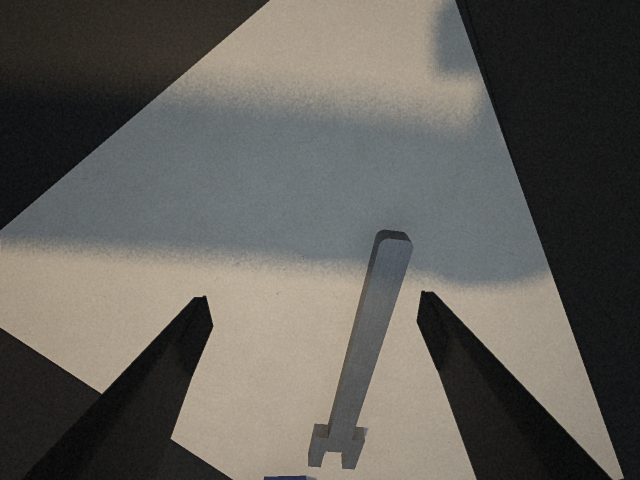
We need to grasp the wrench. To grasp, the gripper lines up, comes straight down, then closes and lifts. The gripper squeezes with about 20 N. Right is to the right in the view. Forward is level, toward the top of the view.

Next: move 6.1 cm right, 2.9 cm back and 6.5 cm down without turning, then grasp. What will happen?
It swings in the fingers, since they grip too far from its center of mass.
